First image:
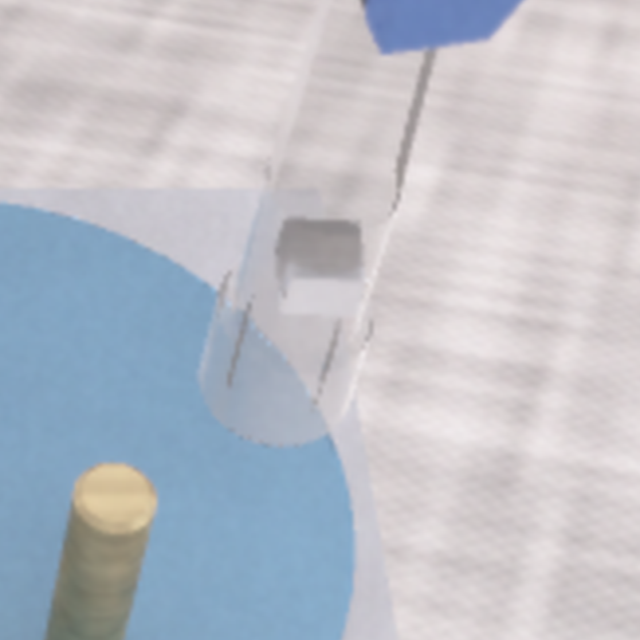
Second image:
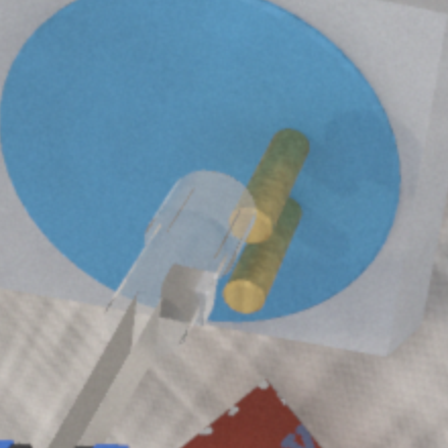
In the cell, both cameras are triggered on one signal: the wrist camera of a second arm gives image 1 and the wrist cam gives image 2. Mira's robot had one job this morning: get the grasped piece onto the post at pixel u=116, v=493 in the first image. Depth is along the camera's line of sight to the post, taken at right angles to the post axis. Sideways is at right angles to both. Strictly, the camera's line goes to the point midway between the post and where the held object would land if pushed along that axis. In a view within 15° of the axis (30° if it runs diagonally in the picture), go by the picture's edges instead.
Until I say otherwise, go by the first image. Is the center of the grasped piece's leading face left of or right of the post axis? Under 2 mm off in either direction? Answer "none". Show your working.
Leading end at (274, 384), post at (116, 493)
Gap along the axis ≈ 10.2 mm
Pushed straight on, it lands at (251, 464)
Its miss has a component of 124.4 px right
Scale that way ≈ 13.69 px/mm
Offset = 124.4 / 13.69 = 9.1 mm
Answer: right
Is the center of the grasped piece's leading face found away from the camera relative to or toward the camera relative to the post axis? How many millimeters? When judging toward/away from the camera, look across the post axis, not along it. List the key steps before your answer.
The first image: leading end at (274, 384), post at (116, 493)
The second image: leading end at (213, 205), post at (249, 228)
Let g be the gap along the axis, d the offset away from the first image's camera, and s the offset to the right in the first image
s ≈ 9.1 mm
In the first image it looks 9.9 mm out along the axis: 0.55 g + 0.83 d - 0.03 s = 9.9
In the second image it looks -5.2 mm across the axis (right is positive): -1.0 d + 0.02 s = -5.2
Solving: g = 10.4 mm, d = 5.4 mm
Answer: away, 5.4 mm
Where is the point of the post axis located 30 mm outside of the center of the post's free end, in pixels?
(171, 240)
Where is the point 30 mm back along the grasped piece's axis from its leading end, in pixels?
(353, 112)
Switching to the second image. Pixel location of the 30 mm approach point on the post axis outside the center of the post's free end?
(174, 377)
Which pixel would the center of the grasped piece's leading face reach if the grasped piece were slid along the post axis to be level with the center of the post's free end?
(237, 163)
